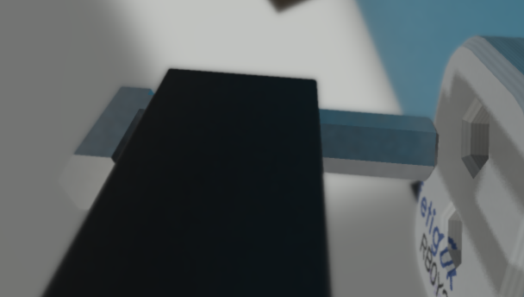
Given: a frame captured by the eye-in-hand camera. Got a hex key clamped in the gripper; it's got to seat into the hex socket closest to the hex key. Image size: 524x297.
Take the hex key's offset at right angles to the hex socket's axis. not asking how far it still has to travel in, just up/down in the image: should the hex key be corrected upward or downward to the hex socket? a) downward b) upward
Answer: b

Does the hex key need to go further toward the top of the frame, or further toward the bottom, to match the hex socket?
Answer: Further toward the top
